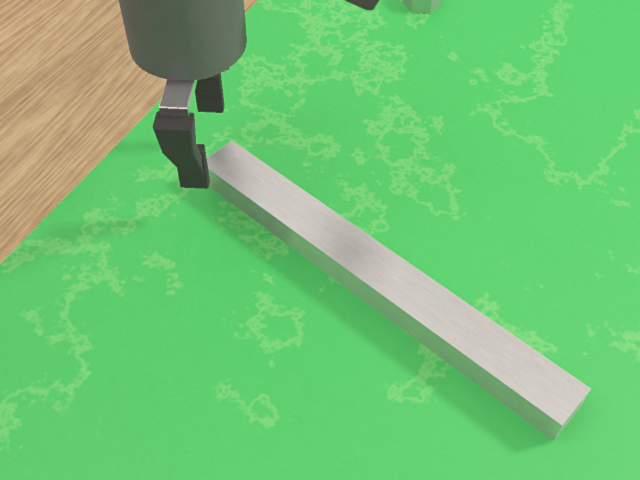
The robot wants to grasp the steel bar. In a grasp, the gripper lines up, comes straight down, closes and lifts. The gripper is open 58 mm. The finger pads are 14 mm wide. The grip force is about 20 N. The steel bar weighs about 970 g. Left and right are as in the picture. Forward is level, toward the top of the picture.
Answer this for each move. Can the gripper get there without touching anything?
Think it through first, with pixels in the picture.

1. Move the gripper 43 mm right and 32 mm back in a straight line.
Path of the gripper's tip: (203, 144) to (270, 183)
Height above the table: 29 mm to 29 mm
Nothing is in the way.
Answer: Yes
